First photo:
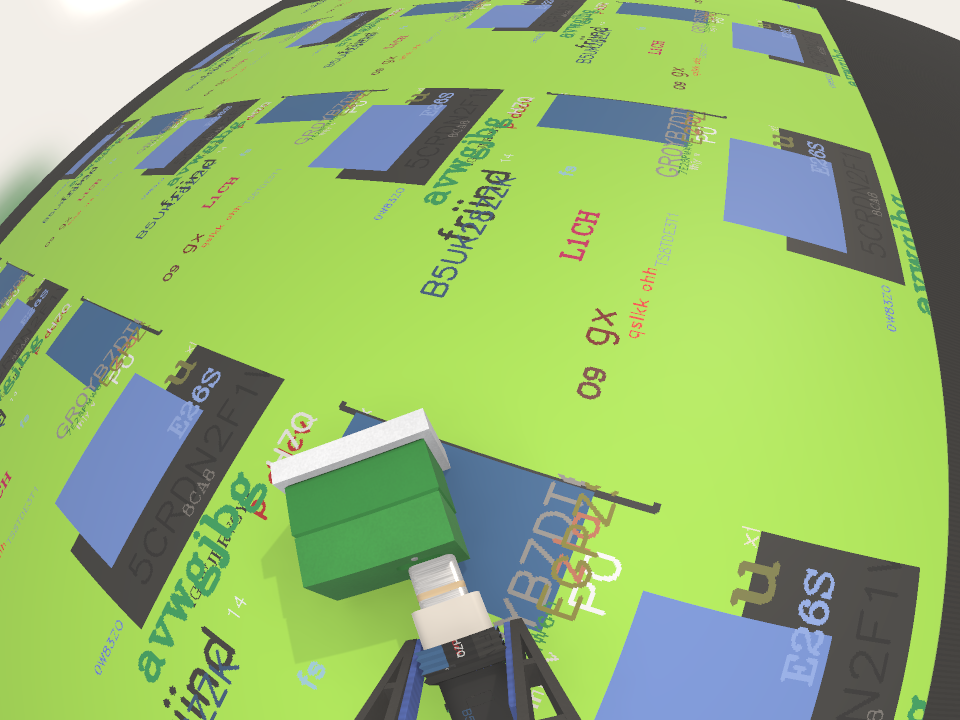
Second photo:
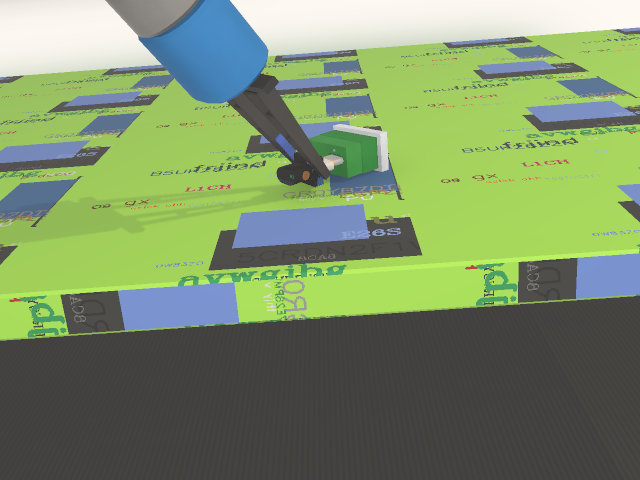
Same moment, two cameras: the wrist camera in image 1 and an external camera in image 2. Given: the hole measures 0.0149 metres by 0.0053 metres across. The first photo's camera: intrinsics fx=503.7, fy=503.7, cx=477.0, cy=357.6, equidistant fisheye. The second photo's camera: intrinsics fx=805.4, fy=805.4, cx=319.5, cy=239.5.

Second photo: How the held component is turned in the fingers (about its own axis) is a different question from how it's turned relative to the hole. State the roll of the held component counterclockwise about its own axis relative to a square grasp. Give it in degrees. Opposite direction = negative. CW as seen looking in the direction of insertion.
-5

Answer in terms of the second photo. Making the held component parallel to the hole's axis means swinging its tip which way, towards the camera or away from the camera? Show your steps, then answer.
Tip at (336, 158)
50 mm back along its center line: (289, 175)
If it were straight, that would be at (287, 174)
The difference has a component of 1.3 px towards the camera
At about 0.82 px/mm, that's 1.3 / 0.82 = 1.6 mm
Its rear end leans asin(1.6 / 50) = 2° that way, so its tip points away from the camera
=> towards

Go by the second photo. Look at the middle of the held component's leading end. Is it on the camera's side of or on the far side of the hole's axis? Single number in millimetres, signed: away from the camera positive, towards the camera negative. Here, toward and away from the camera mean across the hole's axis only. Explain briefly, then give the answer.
The second photo: tip at (336, 158), hole at (334, 157)
The first photo: tip at (430, 562), hole at (419, 562)
Let g be the gap along the axis, d the offset away from the second photo's camera, and s the offset downward in the second photo
s ≈ 1.7 mm
In the second photo it looks -1.2 mm out along the axis: 0.76 g + 0.65 d = -1.2
In the first photo it looks 3.2 mm across the axis (right is positive): -0.85 d + 0.53 s = 3.2
Solving: g = 0.7 mm, d = -2.7 mm
=> -2.7

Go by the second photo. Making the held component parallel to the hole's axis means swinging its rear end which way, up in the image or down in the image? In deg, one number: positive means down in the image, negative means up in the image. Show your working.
Tip at (336, 158)
50 mm back along its center line: (289, 175)
If it were straight, that would be at (287, 174)
The difference has a component of 0.7 px down in the image
At about 1.37 px/mm, that's 0.7 / 1.37 = 0.5 mm
Its rear end leans asin(0.5 / 50) = 1° that way, so its tip points up in the image
=> -1

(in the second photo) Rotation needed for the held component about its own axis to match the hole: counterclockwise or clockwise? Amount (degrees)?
6° counterclockwise
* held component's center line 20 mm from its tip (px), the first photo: (453, 624)
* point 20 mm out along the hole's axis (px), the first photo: (439, 625)
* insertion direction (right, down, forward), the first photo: [-0.31, -0.74, 0.59]
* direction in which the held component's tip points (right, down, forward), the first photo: [-0.34, -0.73, 0.59]
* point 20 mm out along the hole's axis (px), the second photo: (315, 163)
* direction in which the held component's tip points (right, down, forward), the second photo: [0.71, -0.30, 0.63]
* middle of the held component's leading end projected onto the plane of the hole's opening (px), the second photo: (337, 158)
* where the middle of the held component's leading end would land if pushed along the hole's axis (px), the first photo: (430, 559)
